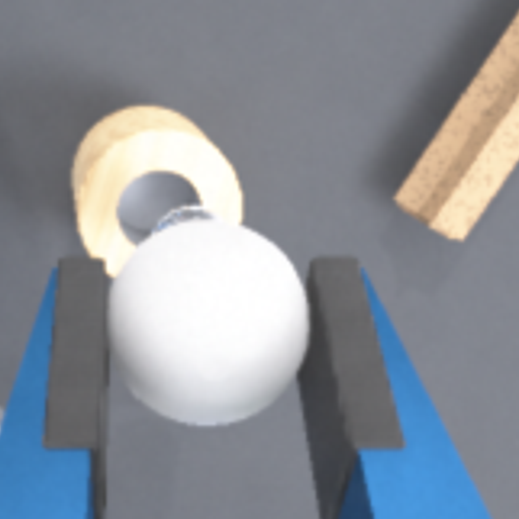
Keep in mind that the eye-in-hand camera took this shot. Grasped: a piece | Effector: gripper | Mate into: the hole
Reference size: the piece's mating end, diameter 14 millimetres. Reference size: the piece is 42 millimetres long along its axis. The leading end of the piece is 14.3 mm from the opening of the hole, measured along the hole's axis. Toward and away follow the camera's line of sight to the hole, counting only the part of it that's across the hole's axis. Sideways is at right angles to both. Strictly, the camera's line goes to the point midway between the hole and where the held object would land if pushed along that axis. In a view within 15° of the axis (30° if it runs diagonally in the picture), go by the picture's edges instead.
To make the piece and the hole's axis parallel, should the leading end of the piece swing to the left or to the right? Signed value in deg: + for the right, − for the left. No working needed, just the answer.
-5
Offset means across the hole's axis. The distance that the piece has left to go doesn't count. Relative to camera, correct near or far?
Near
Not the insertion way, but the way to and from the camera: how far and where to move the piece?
2.9 mm closer to the camera
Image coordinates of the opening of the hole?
(160,212)
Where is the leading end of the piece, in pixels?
(191,246)
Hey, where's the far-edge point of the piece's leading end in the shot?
(209,282)
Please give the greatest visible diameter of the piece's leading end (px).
85 px
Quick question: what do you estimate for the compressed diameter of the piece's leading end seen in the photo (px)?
80 px
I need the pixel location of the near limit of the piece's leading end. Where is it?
(174,209)
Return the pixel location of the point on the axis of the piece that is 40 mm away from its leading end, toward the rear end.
(212,356)
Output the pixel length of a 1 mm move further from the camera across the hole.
5.6
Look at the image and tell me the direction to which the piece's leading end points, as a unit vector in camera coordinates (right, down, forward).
[0.00, -0.31, 0.95]
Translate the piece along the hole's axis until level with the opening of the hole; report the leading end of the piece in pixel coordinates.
(178,220)
